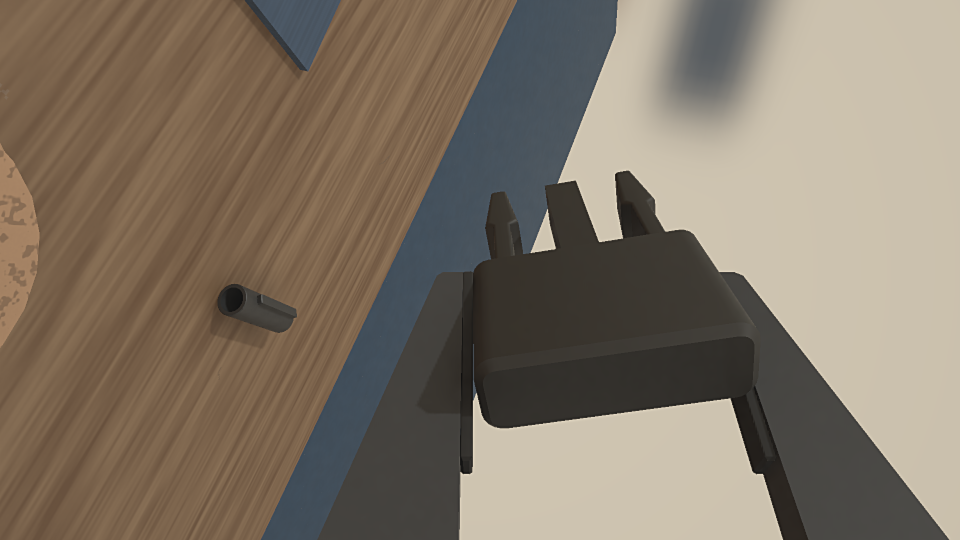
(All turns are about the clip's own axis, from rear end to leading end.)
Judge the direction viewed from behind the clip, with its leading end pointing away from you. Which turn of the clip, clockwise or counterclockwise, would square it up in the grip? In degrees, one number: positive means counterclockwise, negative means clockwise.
-10

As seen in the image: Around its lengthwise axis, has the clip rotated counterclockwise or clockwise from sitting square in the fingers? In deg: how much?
counterclockwise, 10°

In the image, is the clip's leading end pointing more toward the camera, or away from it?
away

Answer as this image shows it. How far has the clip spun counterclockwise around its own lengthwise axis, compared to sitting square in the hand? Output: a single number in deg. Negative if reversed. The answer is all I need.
10

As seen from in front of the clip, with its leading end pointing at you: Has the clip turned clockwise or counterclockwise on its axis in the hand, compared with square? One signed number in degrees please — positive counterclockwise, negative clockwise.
-10
